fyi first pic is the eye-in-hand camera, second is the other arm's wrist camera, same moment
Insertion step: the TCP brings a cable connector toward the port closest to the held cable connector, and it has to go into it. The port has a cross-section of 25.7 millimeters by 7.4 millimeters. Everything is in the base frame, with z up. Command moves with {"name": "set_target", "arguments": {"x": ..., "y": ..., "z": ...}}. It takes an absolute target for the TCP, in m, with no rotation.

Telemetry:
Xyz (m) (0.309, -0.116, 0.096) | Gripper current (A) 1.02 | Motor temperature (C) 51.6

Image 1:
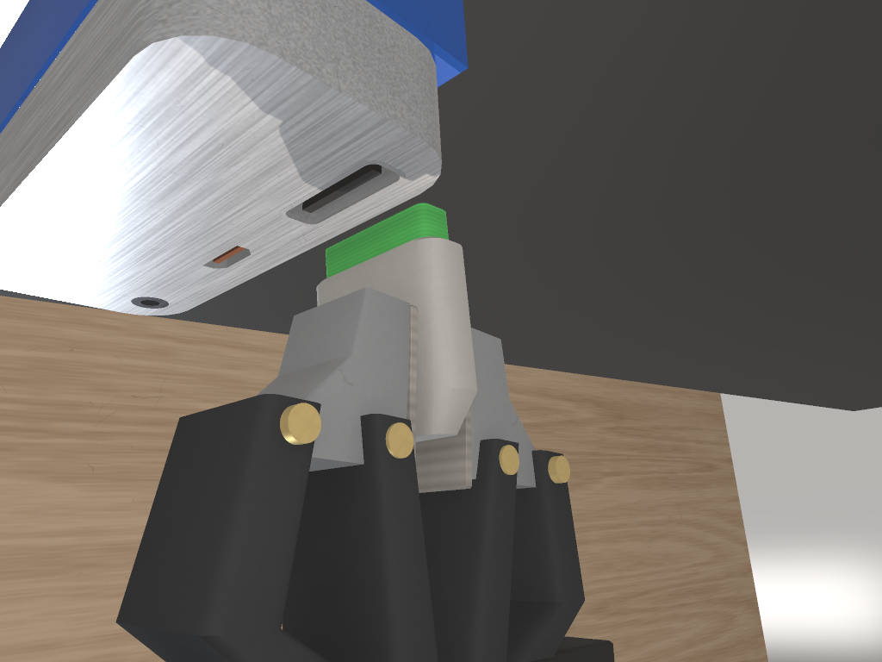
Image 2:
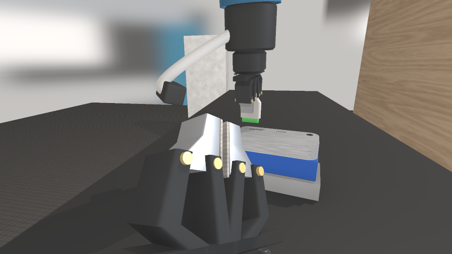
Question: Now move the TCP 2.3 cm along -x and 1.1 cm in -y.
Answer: {"name": "set_target", "arguments": {"x": 0.286, "y": -0.127, "z": 0.096}}
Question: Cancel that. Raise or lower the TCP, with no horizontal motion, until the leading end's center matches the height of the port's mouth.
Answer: {"name": "set_target", "arguments": {"x": 0.309, "y": -0.116, "z": 0.087}}
